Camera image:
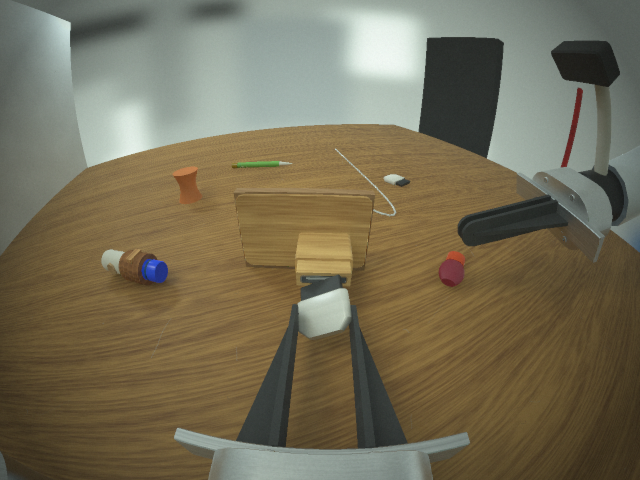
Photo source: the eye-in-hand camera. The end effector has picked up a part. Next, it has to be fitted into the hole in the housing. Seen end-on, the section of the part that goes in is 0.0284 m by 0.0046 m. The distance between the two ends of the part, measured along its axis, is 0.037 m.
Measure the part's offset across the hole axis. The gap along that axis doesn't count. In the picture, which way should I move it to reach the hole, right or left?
right
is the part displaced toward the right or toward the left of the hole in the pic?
toward the left
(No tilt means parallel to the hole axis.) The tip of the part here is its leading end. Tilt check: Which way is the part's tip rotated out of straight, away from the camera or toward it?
The tip is rotated 12° toward the camera.
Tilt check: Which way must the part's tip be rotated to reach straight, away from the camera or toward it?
The tip must be rotated 12° away from the camera.
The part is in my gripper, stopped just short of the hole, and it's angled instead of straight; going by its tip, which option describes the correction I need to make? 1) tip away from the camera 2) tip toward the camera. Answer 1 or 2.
1
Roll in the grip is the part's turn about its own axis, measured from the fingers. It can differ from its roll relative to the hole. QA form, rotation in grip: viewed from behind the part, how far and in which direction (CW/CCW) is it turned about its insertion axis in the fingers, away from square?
26° CCW
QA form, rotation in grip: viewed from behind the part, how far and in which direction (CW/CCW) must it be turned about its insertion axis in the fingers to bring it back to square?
26° CW
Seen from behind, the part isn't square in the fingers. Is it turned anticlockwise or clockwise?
anticlockwise
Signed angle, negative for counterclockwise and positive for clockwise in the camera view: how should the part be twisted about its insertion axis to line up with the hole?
28°
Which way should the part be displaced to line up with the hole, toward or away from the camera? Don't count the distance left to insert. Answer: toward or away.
toward
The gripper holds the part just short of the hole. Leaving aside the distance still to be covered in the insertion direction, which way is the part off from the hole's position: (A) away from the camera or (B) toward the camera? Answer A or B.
A
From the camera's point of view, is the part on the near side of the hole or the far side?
The far side.
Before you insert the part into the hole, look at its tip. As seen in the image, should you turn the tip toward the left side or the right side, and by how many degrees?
The right side, 6 degrees
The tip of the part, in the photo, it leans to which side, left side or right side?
left
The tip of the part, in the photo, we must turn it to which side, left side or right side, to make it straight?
right
